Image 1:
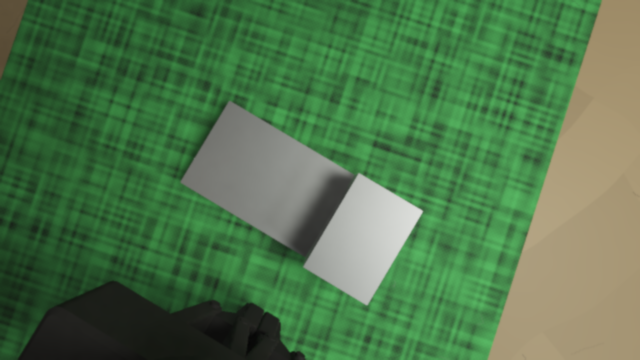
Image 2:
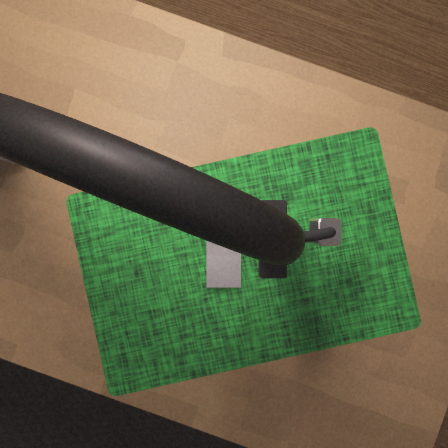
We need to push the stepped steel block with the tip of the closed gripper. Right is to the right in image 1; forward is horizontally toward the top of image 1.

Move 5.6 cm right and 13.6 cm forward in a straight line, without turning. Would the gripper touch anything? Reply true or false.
true
